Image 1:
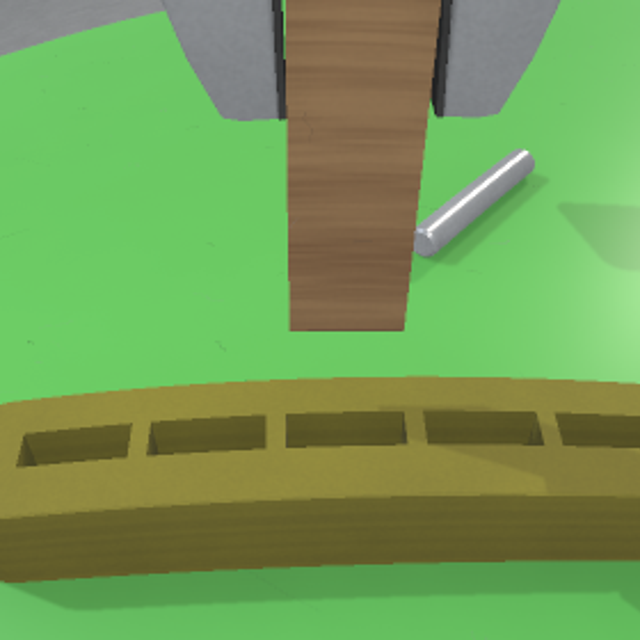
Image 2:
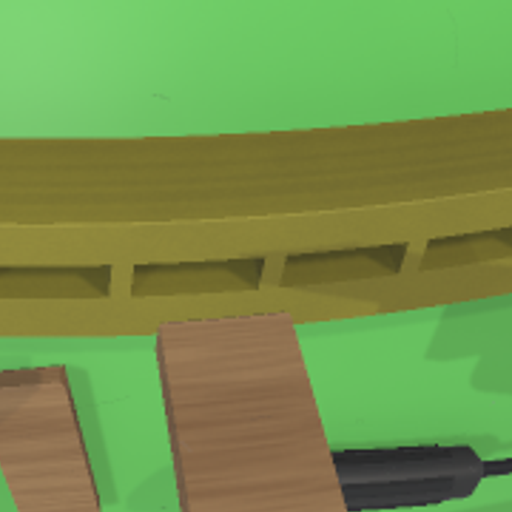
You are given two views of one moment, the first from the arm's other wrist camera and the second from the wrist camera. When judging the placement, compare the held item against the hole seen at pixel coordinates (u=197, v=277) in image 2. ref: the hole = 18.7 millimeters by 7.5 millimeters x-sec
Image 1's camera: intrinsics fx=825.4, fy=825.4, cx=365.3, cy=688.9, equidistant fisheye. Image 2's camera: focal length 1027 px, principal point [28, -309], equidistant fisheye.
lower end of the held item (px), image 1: [346, 323]
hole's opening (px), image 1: [346, 428]
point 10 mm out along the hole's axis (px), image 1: [346, 382]
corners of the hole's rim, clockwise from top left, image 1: [286, 413], [403, 410], [407, 444], [286, 448]
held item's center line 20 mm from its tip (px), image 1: [351, 210]
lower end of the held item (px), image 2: [221, 326]
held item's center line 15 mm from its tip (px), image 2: [242, 420]
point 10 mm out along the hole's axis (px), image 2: [207, 330]
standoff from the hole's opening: 15.2 mm
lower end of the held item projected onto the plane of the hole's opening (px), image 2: [204, 243]
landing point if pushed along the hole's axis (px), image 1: [345, 395]
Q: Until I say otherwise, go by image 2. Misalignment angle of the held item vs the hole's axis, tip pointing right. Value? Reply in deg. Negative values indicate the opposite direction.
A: -1
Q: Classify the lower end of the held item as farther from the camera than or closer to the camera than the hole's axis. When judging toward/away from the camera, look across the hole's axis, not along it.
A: closer
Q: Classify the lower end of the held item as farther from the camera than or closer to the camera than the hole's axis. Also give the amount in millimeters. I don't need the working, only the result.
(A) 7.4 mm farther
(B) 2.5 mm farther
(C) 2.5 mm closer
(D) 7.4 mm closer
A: D
